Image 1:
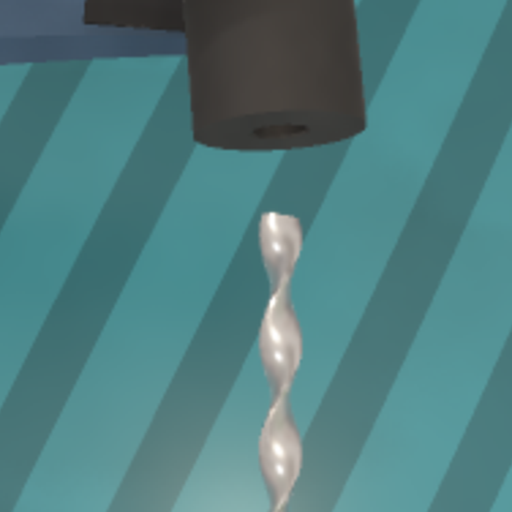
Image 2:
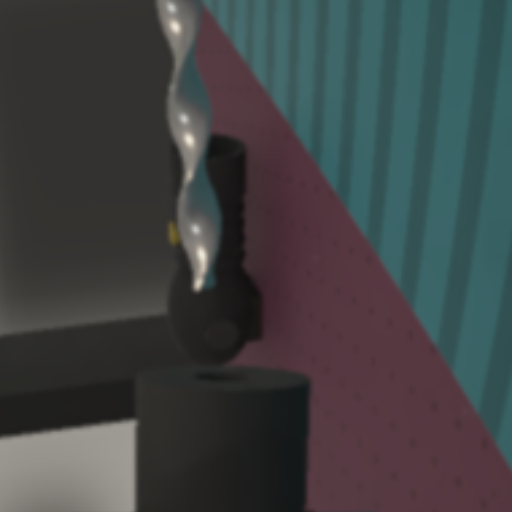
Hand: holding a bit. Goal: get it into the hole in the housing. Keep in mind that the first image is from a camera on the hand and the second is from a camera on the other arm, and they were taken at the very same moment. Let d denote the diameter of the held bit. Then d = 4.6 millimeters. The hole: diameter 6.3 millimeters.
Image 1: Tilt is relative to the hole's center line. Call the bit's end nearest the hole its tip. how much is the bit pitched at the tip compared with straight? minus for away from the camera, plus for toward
-6°
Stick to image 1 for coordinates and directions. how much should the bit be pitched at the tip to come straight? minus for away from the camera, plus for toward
+6°
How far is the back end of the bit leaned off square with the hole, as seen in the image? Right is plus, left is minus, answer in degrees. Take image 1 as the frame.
-4°
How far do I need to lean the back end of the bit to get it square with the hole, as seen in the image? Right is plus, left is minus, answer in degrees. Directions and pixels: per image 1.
4°
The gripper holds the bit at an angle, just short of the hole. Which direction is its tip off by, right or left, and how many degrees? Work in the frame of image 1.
Right, 4 degrees
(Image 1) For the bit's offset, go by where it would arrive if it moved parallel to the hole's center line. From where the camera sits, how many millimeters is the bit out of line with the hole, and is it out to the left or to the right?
0.6 mm, to the left
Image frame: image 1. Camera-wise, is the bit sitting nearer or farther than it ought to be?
nearer
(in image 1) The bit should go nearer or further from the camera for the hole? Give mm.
Further, 2.4 mm.
